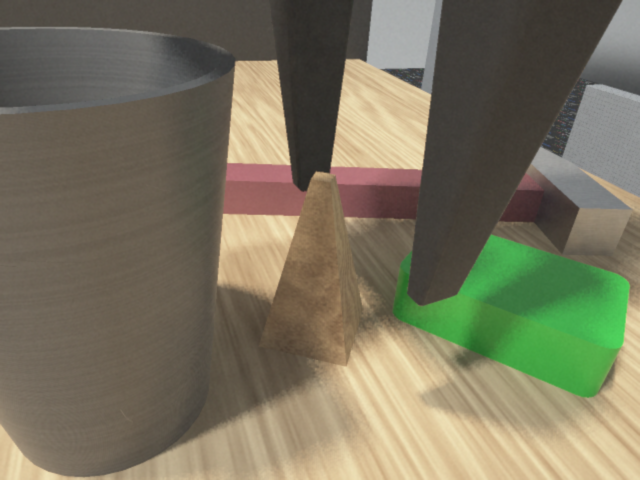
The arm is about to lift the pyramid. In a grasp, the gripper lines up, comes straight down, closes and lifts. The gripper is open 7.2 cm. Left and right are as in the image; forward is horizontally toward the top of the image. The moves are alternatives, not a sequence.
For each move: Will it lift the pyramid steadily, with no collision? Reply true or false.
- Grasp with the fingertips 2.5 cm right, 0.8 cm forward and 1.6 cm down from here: false
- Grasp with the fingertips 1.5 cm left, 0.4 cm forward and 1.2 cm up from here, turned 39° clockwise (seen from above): true
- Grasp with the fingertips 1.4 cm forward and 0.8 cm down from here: false
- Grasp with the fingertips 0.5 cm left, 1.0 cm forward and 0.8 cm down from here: false
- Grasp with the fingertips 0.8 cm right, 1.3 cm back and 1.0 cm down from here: false
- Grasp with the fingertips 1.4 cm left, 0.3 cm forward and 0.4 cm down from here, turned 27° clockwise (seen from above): true
